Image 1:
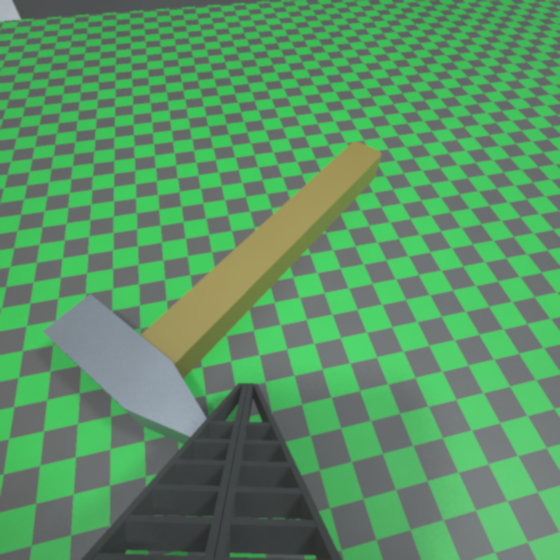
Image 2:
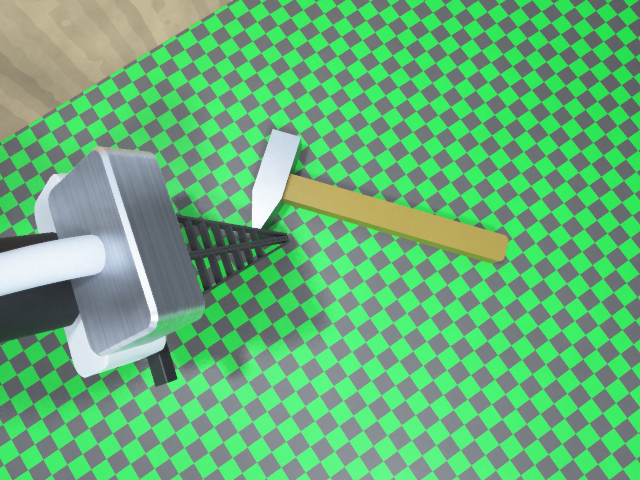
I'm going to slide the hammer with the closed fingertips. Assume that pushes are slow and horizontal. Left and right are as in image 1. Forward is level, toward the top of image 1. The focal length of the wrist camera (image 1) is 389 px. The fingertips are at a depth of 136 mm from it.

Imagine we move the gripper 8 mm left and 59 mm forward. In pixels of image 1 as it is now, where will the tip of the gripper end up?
(236, 258)

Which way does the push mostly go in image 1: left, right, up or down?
up

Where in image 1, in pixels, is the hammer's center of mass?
(153, 353)

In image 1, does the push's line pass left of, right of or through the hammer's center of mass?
Right of it

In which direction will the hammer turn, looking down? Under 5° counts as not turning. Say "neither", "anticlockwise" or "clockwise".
anticlockwise

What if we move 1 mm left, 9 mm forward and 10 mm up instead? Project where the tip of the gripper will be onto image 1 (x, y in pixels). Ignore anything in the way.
(244, 353)

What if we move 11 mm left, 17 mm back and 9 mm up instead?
(207, 433)
